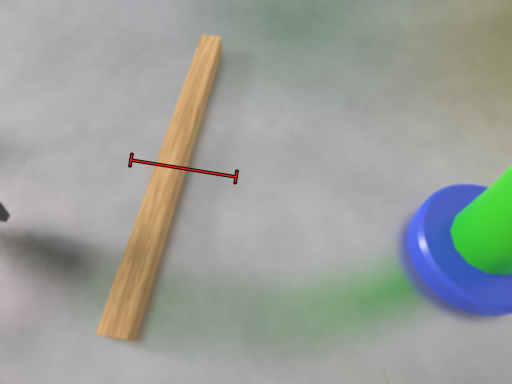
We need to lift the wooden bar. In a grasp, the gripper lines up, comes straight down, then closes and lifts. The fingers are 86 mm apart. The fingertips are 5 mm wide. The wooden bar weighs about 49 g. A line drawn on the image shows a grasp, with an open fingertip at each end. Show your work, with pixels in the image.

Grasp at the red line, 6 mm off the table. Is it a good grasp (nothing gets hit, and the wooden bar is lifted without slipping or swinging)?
Open fingertips: [130, 160] and [236, 176]
Way in: clear.
The fingers overlap it by 9 mm from their tips.
Width at the pads: 19 mm
Once gripped, the pads press on it head-on.
Weight: about 49 g
Center of mass: [175, 154], 11 mm horizontally from the middle of where it's gripped
The pads can hold that.
Answer: Yes
